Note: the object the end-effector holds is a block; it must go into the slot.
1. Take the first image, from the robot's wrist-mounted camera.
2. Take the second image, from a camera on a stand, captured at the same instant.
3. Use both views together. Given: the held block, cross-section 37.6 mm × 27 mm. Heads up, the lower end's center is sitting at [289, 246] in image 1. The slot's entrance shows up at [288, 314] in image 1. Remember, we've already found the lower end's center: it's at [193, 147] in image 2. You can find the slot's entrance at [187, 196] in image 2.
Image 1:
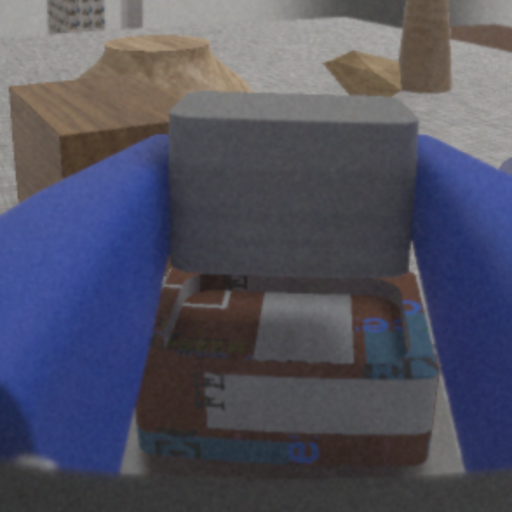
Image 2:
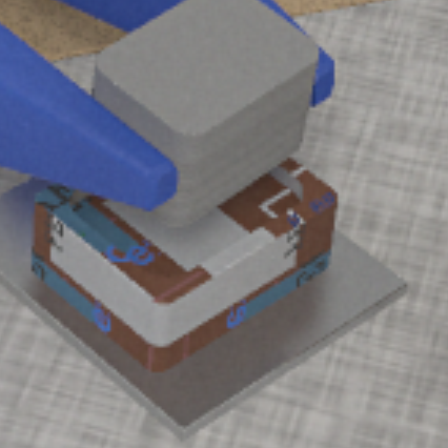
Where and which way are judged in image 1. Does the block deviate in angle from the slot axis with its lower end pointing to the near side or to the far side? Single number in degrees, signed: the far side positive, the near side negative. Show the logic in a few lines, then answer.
Lower end at [289, 246]
20 mm back along its center line: [293, 129]
If it were straight, that would be at [291, 131]
The difference has a component of 2.6 px to the far side
At about 1.66 px/mm, that's 2.6 / 1.66 = 1.6 mm
Its back end leans asin(1.6 / 20) = 5° that way, so its lower end points to the near side
So: -5
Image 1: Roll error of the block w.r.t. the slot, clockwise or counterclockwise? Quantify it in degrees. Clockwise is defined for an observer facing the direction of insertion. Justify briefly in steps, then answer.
Across its lower end, its midline runs from [178, 242] to [400, 248]
Matched to the slot, that would run from [179, 240] to [401, 250]
So it's rolled about 3° counterclockwise
So: 3° counterclockwise
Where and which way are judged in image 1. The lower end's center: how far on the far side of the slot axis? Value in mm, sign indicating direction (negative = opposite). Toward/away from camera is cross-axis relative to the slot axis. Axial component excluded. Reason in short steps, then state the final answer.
Image 1: lower end at [289, 246], slot at [288, 314]
Image 2: lower end at [193, 147], slot at [187, 196]
Let g be the gap along the axis, d the offset away from image 1's camera, and s the offset to the right in image 1
s ≈ 0.0 mm
In image 1 it looks 11.4 mm out along the axis: 0.87 g + 0.5 d = 11.4
In image 2 it looks 9.3 mm out along the axis: 0.74 g - 0.44 d - 0.51 s = 9.3
Solving: g = 12.8 mm, d = 0.5 mm
So: 0.5
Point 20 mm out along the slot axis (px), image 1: [290, 208]
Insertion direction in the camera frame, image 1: [-0.02, 0.98, 0.18]
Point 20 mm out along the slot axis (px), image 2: [194, 117]
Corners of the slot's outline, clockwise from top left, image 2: [56, 199], [209, 113], [316, 193], [163, 286]
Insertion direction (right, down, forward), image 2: [-0.04, 0.83, 0.56]
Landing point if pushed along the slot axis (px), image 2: [188, 197]
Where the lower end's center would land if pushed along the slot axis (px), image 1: [288, 313]
